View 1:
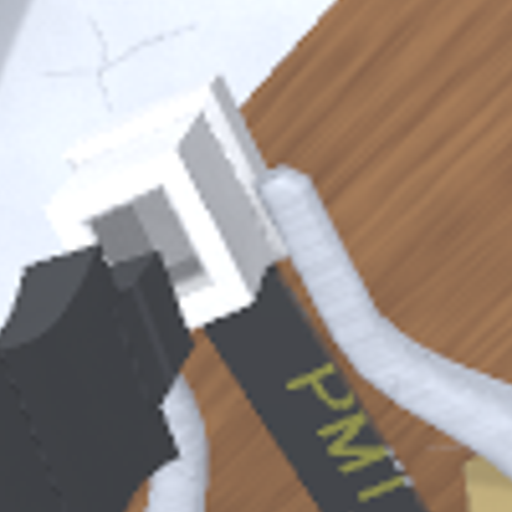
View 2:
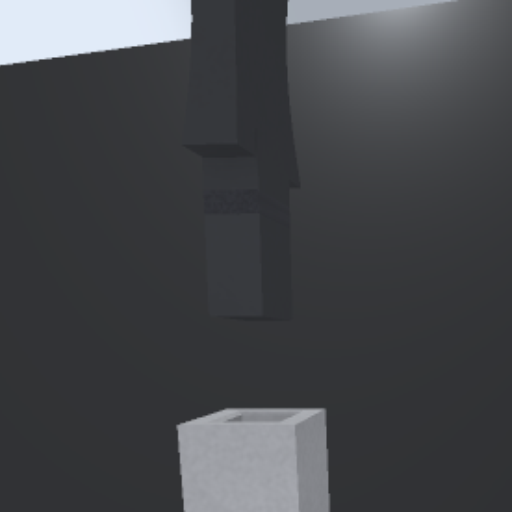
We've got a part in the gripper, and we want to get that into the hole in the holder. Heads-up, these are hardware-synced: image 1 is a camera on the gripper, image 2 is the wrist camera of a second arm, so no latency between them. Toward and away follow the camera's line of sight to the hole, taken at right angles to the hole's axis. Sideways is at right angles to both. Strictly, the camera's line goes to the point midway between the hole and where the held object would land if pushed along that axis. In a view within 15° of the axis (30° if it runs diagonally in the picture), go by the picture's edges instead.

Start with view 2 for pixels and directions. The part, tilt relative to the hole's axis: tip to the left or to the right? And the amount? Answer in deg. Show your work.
Tip at (252, 318)
30 mm back along its center line: (243, 47)
If it were straight, that would be at (236, 41)
The difference has a component of 7.0 px to the right
At about 9.65 px/mm, that's 7.0 / 9.65 = 0.7 mm
Its back end leans asin(0.7 / 30) = 1° that way, so its tip points to the left
Answer: 1° left
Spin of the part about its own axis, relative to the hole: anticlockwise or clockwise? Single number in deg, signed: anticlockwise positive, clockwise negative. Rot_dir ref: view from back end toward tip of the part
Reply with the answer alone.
-7
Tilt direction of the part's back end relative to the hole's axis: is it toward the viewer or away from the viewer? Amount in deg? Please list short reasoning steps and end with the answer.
If it were straight, the part would be seen about 91° from end-on
It's seen about 93° from end-on
Its back end leans 93 - 91 = 2° away from the viewer, so its tip points toward the viewer
Answer: 2° away
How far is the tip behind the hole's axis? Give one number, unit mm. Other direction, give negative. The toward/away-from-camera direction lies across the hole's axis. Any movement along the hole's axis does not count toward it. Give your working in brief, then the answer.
View 2: tip at (252, 318), hole at (258, 416)
View 1: tip at (142, 307), hole at (149, 255)
Let g be the gap along the axis, d the offset away from view 2's camera, and s the offset to the right in view 2
s ≈ 0.0 mm
In view 2 it looks 11.5 mm out along the axis: 0.99 g + 0.12 d = 11.5
In view 1 it looks 1.6 mm across the axis (right is positive): -0.96 d + 0.28 s = 1.6
Solving: g = 11.8 mm, d = -1.7 mm
Answer: -1.7
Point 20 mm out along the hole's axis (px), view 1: (110, 322)
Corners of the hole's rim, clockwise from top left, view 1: (86, 223), (161, 190), (211, 287), (137, 319)
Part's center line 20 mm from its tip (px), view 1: (95, 374)
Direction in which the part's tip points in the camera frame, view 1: [0.01, -0.30, 0.95]
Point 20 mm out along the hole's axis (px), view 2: (248, 248)
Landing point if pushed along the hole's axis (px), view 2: (258, 417)
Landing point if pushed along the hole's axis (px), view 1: (163, 269)
